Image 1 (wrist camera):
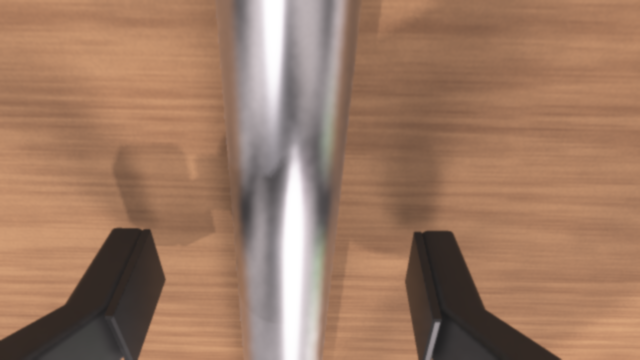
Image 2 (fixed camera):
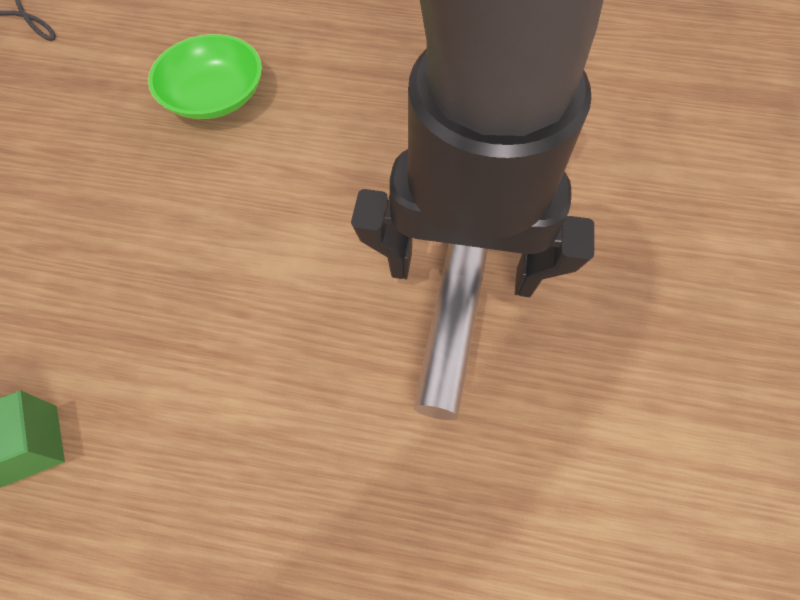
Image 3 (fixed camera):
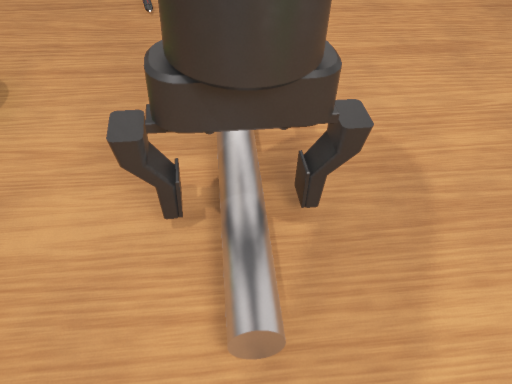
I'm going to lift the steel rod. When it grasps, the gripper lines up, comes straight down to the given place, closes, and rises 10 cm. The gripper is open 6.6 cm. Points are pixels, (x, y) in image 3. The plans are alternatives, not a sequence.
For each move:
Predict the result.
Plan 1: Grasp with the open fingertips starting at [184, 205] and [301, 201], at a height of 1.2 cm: It's held firmly, and lifts cleanly.
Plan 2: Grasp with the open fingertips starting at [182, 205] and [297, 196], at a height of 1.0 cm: It's held firmly, and lifts cleanly.
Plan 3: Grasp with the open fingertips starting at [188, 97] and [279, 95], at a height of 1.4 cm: The fingers miss it, and close on air.
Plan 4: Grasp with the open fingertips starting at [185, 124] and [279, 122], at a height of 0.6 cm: It swings in the fingers, since they grip too far from its center of mass.
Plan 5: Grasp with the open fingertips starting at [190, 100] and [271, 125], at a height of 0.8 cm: It slips out as the fingers close.
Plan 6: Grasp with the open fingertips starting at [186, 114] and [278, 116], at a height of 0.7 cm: It swings in the fingers, since they grip too far from its center of mass.
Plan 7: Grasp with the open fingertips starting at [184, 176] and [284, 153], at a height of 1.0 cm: It swings in the fingers, since they grip too far from its center of mass.
